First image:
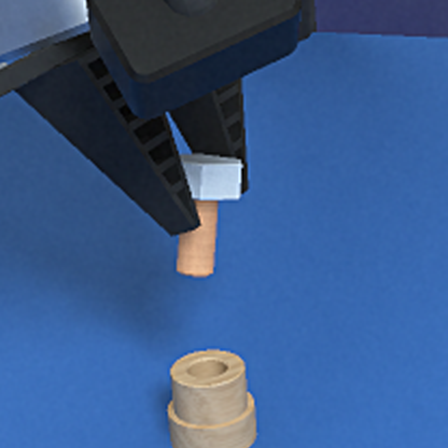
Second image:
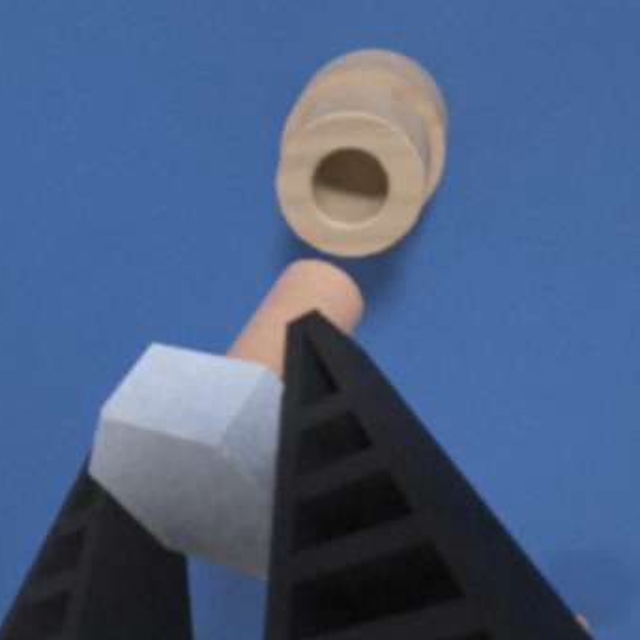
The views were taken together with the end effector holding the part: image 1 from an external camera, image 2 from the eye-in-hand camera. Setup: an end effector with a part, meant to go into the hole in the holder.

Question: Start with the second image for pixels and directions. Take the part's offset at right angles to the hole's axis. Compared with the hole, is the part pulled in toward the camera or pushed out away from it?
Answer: Pulled in
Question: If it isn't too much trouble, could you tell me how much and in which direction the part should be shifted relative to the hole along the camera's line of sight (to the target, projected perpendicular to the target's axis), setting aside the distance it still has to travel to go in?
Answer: 1 mm away from the camera
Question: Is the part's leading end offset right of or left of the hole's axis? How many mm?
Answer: right, 1 mm
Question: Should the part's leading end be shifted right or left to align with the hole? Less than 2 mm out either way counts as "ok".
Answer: ok
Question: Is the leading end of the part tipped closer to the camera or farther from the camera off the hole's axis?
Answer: closer
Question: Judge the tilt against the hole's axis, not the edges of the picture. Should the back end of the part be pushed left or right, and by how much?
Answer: Right, 10.5°
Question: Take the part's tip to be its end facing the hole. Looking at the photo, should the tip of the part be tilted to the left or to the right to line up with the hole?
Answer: To the left.
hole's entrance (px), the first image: x=207, y=367
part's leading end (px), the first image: x=194, y=273
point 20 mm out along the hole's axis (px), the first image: x=202, y=309
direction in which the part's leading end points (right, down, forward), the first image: [-0.08, 0.99, 0.11]
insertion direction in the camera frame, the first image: [0.05, 0.92, 0.39]
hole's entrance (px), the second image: x=348, y=189
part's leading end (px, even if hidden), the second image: x=323, y=293
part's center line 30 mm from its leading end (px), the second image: x=209, y=469
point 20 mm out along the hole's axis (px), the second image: x=327, y=249
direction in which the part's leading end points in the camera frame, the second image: [0.46, -0.73, 0.50]
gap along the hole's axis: 33 mm
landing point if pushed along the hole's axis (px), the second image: x=359, y=185
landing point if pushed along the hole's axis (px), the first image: x=203, y=369
